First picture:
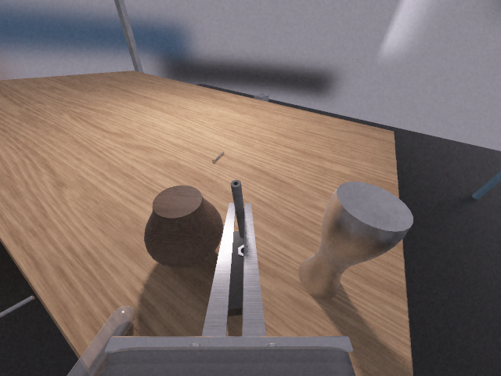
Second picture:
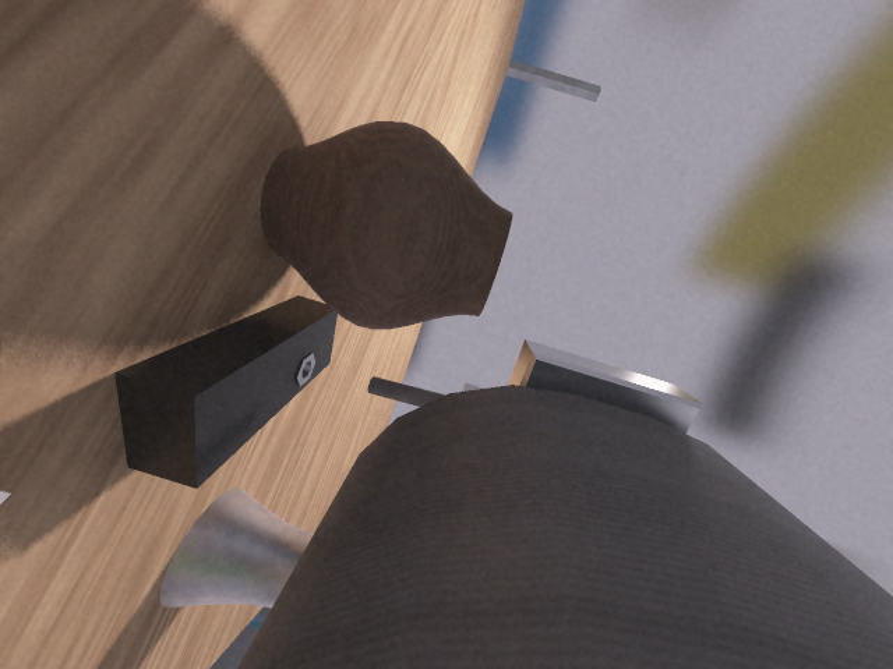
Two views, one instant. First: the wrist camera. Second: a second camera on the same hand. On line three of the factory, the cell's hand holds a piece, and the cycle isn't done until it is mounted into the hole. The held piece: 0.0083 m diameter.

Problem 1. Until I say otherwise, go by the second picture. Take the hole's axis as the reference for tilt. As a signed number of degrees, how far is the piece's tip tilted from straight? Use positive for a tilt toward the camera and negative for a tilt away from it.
-10°

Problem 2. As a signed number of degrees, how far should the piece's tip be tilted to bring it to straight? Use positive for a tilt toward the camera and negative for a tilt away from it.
+10°

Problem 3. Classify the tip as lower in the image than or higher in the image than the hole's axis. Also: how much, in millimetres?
2.1 mm higher

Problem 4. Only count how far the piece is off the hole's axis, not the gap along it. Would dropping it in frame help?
Yes

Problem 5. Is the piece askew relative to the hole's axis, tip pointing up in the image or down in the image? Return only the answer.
down
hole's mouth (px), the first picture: (244, 250)
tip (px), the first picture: (243, 235)
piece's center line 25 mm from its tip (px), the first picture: (241, 223)
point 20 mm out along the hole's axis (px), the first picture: (244, 241)
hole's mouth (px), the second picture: (306, 369)
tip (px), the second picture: (371, 384)
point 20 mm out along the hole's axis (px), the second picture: (346, 381)
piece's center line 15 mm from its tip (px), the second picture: (401, 392)
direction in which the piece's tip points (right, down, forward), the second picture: [-0.96, -0.22, 0.16]
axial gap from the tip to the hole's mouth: 31.9 mm
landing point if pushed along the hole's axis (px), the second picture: (307, 365)
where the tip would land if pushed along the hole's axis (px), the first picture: (242, 250)
